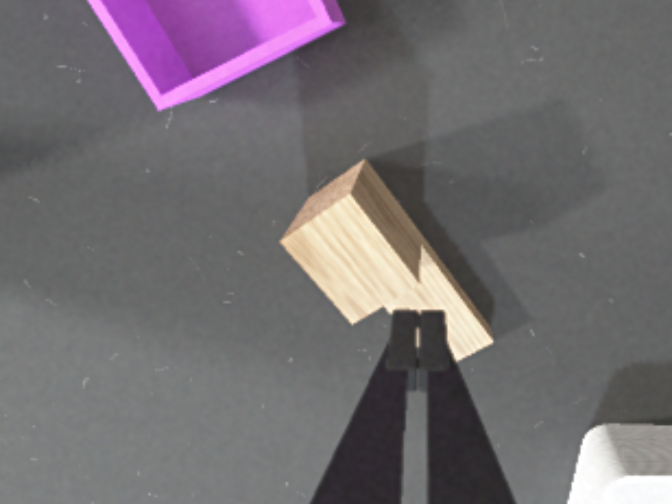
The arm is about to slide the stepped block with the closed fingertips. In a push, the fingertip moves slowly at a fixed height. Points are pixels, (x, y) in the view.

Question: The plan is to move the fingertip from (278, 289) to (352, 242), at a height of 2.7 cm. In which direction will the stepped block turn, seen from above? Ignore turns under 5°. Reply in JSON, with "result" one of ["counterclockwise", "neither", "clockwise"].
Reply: {"result": "clockwise"}
